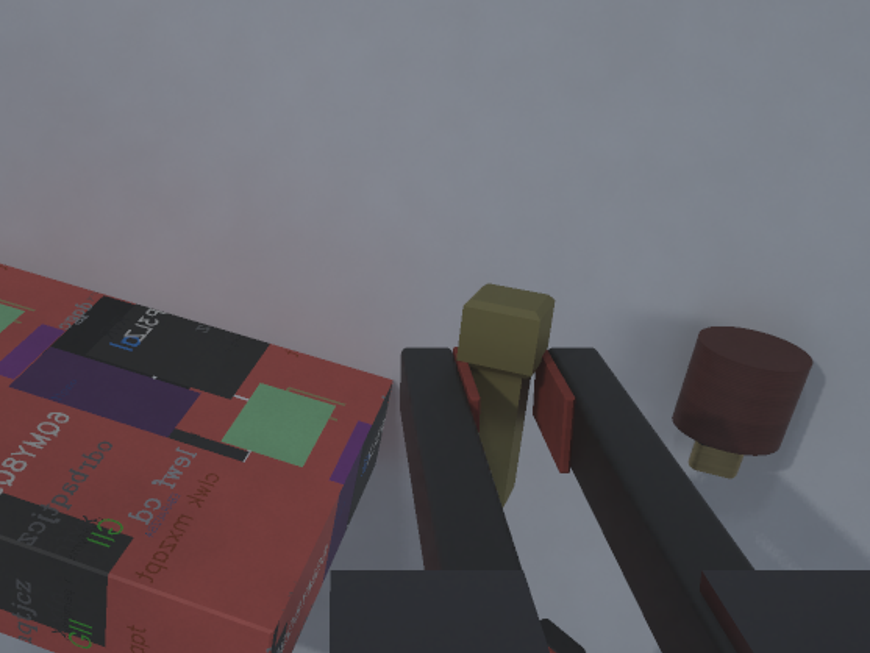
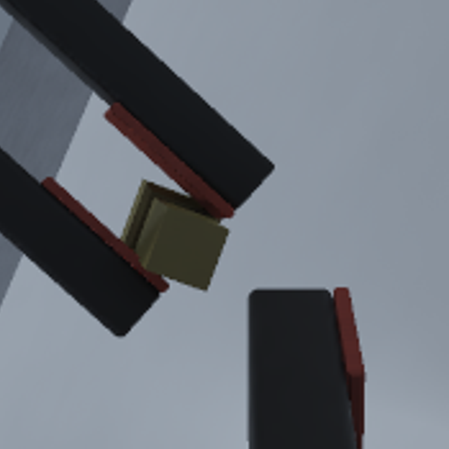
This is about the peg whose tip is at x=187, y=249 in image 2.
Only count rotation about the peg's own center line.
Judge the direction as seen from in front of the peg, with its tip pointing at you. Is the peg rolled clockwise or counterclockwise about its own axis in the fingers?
Counterclockwise
